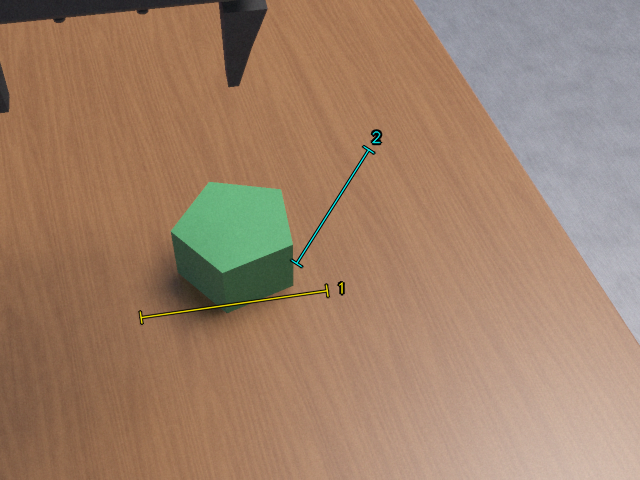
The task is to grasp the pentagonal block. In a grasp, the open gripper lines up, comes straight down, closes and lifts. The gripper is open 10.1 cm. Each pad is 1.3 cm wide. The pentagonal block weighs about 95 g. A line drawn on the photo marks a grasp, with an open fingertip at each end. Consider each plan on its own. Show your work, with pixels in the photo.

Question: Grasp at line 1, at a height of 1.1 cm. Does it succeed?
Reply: Open fingertips: [141, 317] and [327, 290]
Way in: clear.
The fingers overlap it by 2.5 cm from their tips.
They meet a corner or a slope.
That's too steep for friction to hold.
Answer: No

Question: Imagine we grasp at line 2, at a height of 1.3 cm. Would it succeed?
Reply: Open fingertips: [296, 263] and [368, 149]
Way in: a finger hits the pentagonal block at [292, 241].
Answer: No
